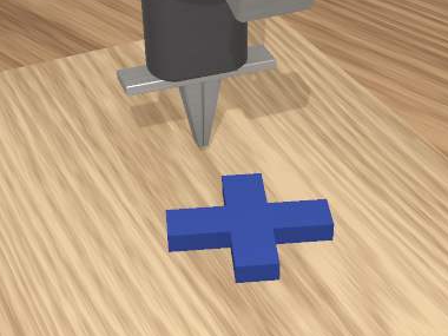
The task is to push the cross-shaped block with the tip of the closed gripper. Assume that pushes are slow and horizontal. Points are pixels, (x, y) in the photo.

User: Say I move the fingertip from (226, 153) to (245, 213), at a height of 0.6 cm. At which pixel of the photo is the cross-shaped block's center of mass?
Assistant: (249, 225)

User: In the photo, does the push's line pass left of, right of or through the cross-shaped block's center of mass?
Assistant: Through it

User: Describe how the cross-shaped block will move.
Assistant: It slides along with almost no turn.
